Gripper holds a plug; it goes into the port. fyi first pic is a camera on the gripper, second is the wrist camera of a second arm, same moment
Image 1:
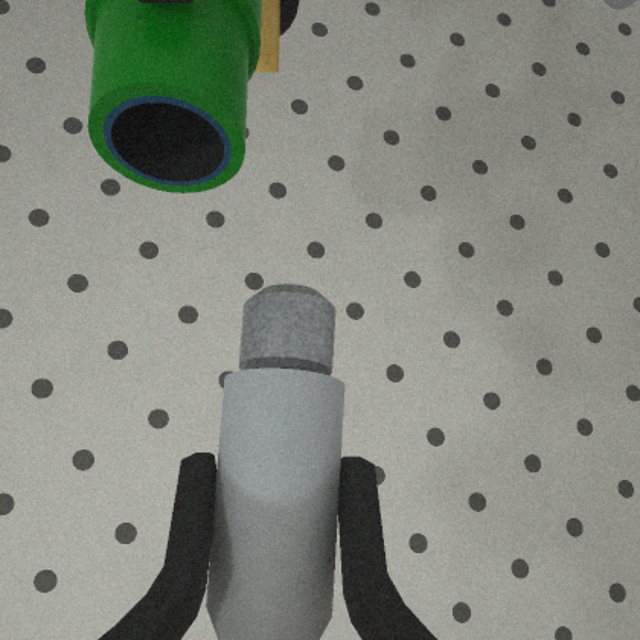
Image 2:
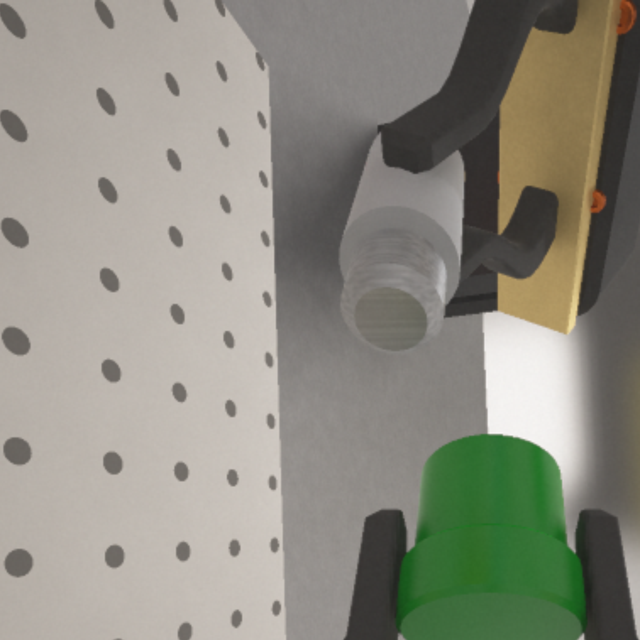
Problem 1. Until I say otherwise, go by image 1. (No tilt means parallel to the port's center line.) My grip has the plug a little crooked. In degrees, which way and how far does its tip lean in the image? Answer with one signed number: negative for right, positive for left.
-2.1°
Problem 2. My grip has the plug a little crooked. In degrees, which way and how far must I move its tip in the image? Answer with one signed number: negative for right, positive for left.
2.1°
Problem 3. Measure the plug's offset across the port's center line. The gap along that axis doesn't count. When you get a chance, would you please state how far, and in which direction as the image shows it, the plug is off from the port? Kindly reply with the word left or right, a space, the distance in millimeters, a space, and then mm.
right 18.7 mm
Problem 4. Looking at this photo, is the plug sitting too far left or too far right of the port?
It's sitting too far right.
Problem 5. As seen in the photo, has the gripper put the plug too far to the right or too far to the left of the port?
It has put it too far to the right.
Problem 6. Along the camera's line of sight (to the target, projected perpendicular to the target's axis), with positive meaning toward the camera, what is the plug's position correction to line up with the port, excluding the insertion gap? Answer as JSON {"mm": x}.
{"mm": 12.1}
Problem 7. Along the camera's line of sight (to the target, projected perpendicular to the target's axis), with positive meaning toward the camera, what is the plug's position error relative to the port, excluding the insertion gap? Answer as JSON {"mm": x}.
{"mm": -12.1}
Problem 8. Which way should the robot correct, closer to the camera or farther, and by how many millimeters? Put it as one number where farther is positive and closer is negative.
-12.1 mm
